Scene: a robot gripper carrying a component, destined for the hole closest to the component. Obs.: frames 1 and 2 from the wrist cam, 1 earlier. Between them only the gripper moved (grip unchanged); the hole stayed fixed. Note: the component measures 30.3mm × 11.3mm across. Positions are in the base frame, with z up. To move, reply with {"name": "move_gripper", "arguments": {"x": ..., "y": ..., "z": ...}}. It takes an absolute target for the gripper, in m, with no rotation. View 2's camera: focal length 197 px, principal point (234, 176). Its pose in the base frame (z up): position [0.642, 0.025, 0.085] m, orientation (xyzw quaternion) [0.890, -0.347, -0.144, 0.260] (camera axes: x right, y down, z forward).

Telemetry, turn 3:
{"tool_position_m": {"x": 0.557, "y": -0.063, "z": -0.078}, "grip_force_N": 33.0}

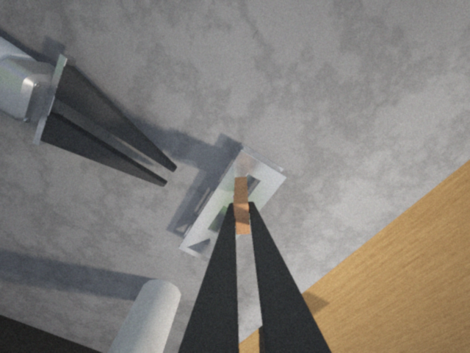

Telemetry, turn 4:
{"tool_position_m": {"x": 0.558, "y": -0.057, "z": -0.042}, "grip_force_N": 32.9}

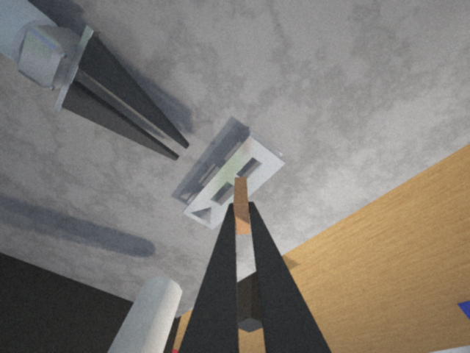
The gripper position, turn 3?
{"x": 0.557, "y": -0.063, "z": -0.078}
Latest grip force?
32.9 N
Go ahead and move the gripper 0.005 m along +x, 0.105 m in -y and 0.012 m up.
{"name": "move_gripper", "arguments": {"x": 0.563, "y": -0.162, "z": -0.030}}
